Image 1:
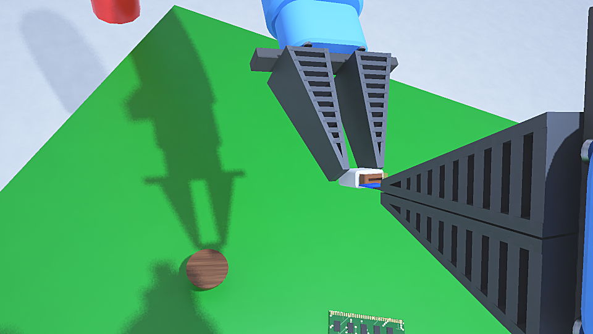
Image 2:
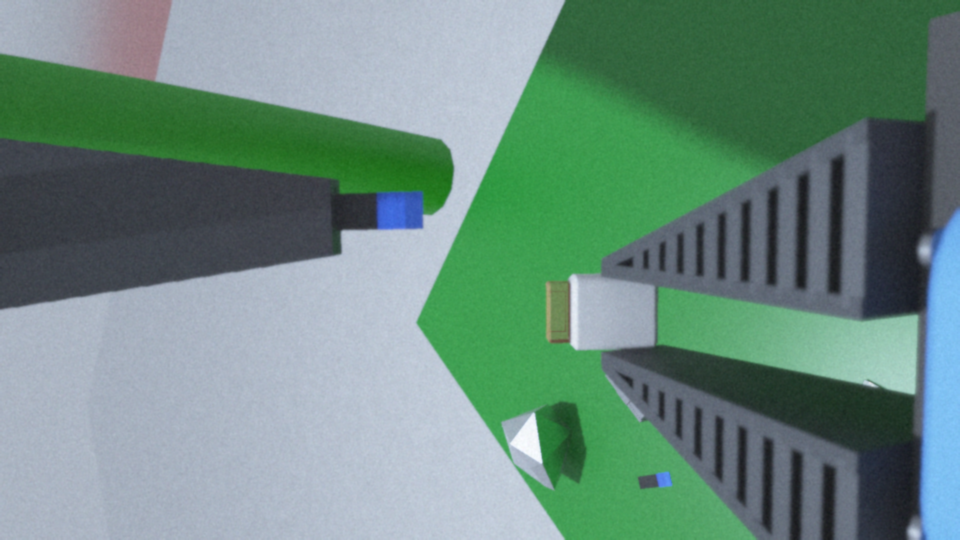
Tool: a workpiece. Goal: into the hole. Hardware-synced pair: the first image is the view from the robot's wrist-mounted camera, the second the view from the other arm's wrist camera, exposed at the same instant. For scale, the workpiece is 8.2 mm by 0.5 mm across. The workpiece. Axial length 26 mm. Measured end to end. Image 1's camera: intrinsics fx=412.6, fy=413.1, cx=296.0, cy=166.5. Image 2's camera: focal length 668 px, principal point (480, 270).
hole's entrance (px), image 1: (376, 179)
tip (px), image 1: (367, 184)
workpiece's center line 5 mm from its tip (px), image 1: (374, 185)
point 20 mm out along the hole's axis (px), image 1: (402, 182)
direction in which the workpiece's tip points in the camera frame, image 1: [-0.40, -0.07, 0.91]
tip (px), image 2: (422, 210)
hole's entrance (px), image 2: (547, 311)
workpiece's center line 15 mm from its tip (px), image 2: (355, 211)
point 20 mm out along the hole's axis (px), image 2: (458, 313)
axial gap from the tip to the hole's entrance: 2.73 cm
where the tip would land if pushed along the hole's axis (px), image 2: (547, 208)
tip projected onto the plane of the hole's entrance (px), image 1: (334, 179)

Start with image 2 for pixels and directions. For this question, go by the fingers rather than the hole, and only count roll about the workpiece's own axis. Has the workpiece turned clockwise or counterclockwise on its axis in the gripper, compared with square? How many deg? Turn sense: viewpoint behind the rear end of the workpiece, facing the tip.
counterclockwise, 1°

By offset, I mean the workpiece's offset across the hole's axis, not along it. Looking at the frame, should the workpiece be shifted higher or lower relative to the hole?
Lower

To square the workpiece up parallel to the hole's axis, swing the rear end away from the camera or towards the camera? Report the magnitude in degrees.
towards, 2°

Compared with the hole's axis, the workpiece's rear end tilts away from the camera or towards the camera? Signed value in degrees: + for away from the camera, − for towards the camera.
2

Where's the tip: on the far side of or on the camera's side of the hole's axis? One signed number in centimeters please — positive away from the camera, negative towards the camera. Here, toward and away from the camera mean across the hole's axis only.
-0.30

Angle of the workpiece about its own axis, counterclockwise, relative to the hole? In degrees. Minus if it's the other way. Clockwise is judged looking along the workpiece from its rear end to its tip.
1
